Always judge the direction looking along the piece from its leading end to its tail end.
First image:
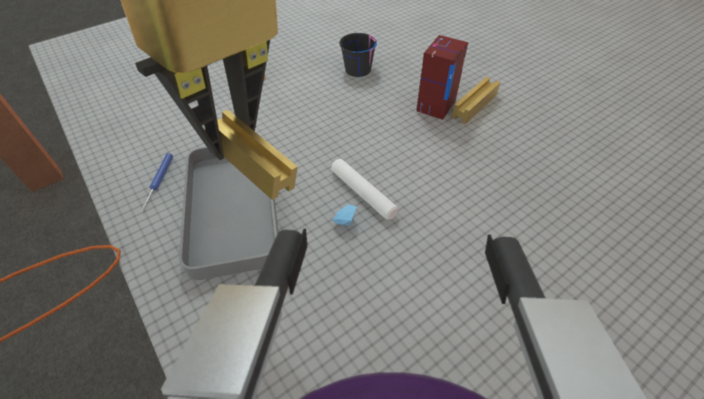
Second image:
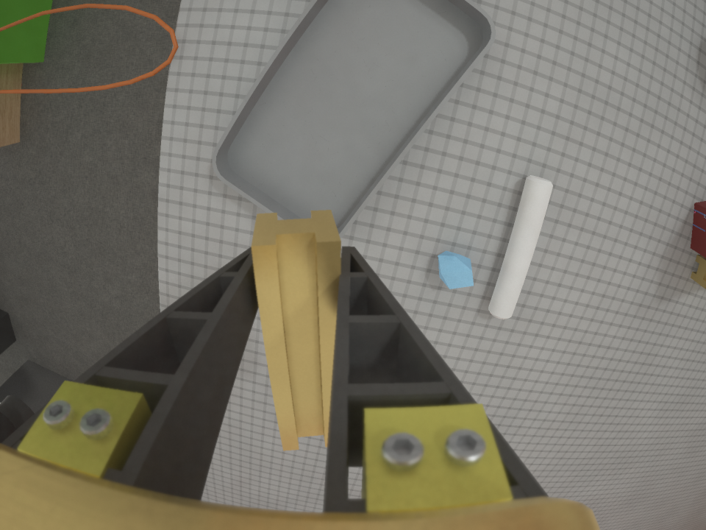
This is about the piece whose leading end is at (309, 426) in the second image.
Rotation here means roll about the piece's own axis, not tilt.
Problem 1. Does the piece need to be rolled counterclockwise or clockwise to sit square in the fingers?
counterclockwise
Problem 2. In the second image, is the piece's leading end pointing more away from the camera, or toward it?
away
